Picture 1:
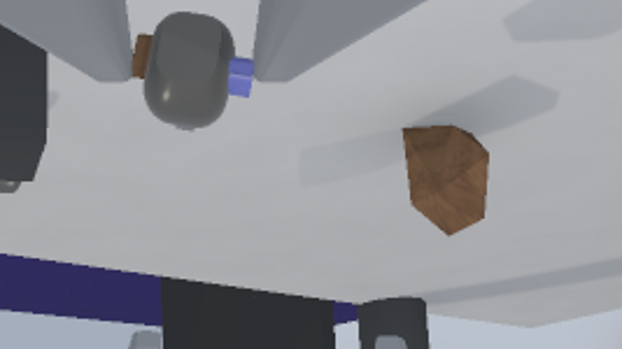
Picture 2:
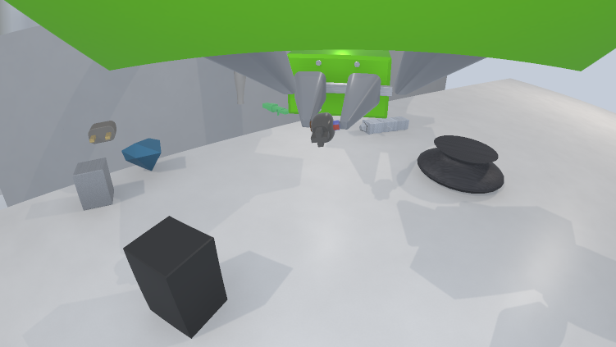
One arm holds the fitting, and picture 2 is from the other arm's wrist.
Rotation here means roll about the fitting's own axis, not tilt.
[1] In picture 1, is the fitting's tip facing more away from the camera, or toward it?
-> Away
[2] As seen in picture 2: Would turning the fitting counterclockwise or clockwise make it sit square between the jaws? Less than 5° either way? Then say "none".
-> Clockwise
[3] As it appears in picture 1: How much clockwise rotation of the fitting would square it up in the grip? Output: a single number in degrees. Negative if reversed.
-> -10
